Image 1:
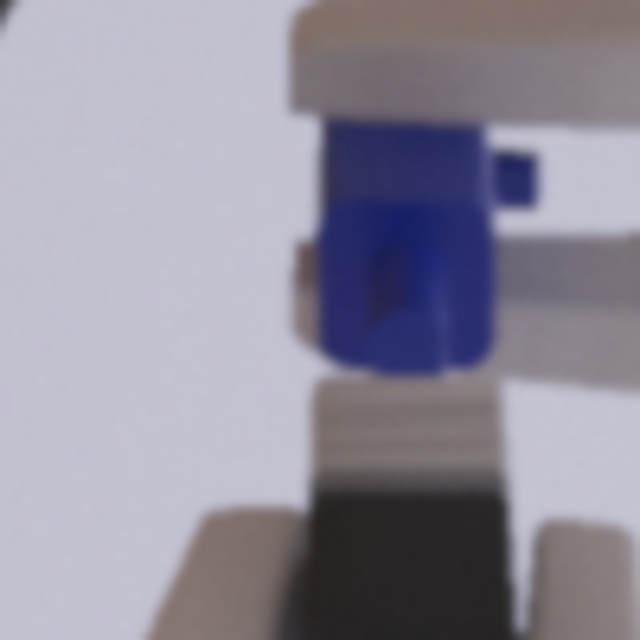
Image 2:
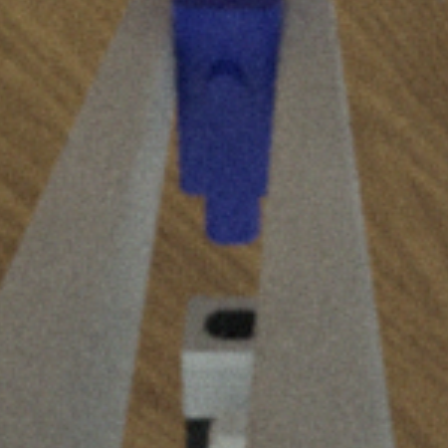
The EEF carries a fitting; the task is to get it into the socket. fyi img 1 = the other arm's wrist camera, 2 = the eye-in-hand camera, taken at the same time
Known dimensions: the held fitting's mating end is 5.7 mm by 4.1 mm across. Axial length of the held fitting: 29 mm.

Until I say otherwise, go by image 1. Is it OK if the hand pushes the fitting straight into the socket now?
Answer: Yes. It's lined up and straight, so slide it straight in.
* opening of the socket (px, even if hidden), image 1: (408, 475)
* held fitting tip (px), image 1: (407, 357)
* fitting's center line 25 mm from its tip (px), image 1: (404, 157)
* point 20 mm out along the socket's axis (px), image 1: (406, 290)
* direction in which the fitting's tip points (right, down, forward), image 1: [0.11, 0.52, -0.84]
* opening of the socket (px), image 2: (234, 324)
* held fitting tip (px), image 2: (233, 233)
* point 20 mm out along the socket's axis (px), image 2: (231, 171)
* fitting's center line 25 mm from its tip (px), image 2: (229, 23)
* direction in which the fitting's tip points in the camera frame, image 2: [-0.05, 0.86, 0.51]
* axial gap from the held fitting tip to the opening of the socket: 12.2 mm
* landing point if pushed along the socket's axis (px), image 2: (234, 324)
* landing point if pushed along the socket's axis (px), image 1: (408, 475)
